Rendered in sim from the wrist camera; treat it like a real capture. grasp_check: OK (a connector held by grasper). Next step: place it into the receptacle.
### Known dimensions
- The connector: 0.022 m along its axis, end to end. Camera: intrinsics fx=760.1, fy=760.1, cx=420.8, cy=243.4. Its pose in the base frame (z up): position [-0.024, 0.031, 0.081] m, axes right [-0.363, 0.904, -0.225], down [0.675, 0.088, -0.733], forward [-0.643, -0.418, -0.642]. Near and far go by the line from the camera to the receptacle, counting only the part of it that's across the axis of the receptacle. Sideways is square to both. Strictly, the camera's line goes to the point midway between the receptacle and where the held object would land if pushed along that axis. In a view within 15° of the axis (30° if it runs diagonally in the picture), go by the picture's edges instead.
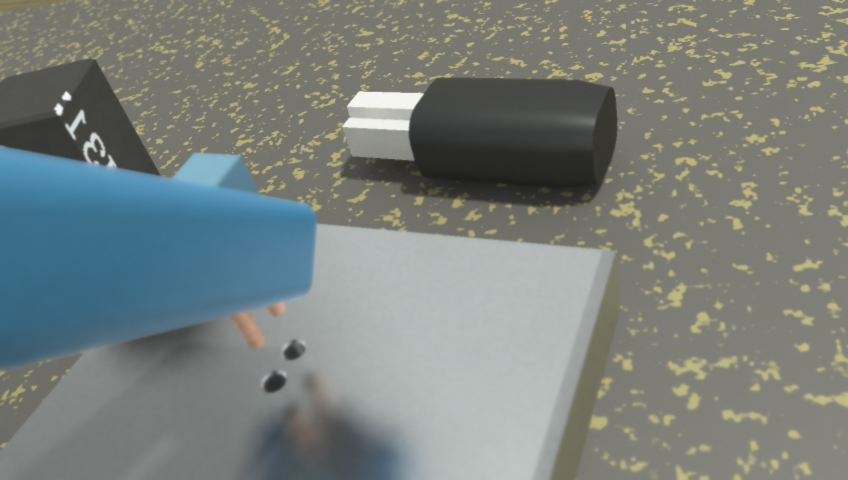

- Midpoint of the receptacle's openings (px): (283, 365)
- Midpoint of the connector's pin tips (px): (267, 326)
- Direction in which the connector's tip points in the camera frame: [0.23, 0.71, 0.67]
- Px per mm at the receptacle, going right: 8.2
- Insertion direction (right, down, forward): [0.22, 0.73, 0.64]
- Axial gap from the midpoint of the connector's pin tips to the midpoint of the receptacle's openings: 6.6 mm
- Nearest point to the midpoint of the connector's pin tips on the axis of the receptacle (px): (264, 330)
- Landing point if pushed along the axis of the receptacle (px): (286, 361)

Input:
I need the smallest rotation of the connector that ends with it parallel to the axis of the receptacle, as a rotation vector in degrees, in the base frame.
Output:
[0, -2, 0]

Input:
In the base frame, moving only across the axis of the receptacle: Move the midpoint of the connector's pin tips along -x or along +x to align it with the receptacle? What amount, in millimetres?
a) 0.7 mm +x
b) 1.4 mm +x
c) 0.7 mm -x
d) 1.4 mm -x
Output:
a

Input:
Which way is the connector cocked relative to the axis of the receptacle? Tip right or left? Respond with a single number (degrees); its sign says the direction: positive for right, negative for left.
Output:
+1

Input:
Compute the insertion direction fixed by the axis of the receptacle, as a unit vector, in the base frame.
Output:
[0.00, 0.00, -1.00]

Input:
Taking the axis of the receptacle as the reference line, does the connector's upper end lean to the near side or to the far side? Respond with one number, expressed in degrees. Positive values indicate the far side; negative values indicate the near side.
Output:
-2

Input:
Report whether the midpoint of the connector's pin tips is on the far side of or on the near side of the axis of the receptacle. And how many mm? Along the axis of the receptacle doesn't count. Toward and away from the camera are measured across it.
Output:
Far side, 0.5 mm

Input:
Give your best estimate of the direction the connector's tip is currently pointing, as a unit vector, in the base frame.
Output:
[-0.03, -0.01, -1.00]
